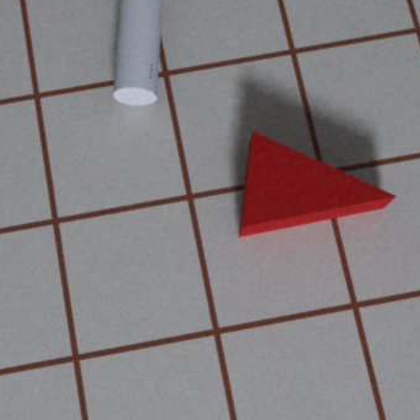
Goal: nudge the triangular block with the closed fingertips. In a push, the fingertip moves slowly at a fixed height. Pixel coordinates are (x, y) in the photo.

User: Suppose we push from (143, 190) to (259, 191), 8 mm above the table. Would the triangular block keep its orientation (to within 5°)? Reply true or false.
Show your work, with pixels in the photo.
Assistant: In the photo, it goes mostly right.
The center of mass is at (293, 190).
The push's line passes through the center of mass.
Pushing right, through the center of mass, slides it with almost no turn.
Answer: true
